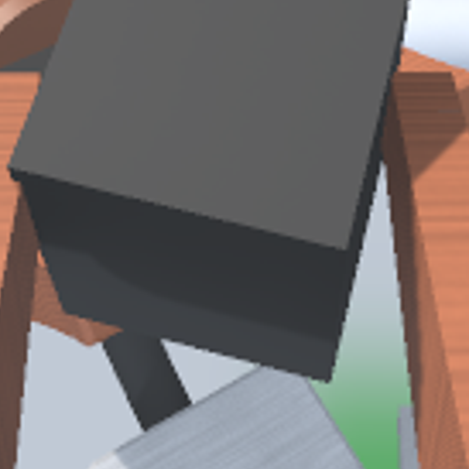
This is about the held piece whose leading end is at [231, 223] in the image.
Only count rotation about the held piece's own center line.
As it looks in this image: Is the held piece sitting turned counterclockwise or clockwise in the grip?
clockwise
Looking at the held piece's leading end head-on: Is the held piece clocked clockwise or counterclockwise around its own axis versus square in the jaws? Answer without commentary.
counterclockwise
